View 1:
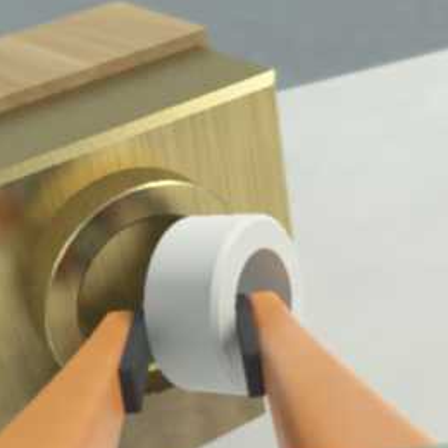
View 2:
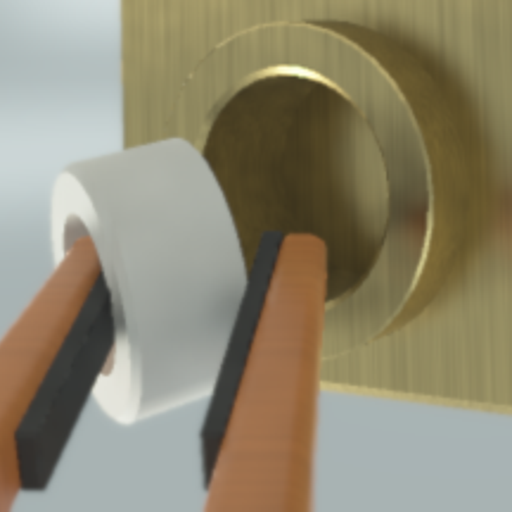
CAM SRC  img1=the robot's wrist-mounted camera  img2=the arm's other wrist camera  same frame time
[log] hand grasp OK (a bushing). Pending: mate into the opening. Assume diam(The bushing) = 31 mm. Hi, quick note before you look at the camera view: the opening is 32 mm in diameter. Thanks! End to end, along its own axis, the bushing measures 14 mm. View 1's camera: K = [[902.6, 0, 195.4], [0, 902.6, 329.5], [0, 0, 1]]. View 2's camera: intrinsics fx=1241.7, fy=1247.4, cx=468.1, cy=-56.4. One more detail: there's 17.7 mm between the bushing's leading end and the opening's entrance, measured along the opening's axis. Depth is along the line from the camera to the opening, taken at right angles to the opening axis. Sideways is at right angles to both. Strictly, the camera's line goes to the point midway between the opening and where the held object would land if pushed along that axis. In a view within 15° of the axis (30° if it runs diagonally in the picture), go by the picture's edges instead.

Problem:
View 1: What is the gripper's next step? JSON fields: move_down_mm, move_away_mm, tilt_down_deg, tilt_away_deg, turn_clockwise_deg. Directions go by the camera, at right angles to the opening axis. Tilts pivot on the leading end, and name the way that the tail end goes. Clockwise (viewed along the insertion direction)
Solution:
{"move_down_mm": 3.7, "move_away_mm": 4.9, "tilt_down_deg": 29, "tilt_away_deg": -10, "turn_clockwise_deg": 0}
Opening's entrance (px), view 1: (155,295)
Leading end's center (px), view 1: (197,303)
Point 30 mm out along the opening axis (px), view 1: (236,362)
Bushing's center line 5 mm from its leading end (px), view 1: (220,304)
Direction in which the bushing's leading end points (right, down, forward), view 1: [-0.83, -0.04, 0.56]
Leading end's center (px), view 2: (199,260)
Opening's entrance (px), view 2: (285,190)
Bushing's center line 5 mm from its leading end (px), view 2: (161,272)
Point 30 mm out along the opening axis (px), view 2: (131,227)
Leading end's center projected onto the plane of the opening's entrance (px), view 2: (284,236)
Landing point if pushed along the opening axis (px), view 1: (151,268)

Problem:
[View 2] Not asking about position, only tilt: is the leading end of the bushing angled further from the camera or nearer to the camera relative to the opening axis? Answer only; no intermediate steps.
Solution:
Nearer

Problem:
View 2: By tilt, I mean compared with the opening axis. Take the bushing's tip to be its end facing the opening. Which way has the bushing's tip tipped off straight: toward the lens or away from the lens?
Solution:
Toward the lens, by 31°.
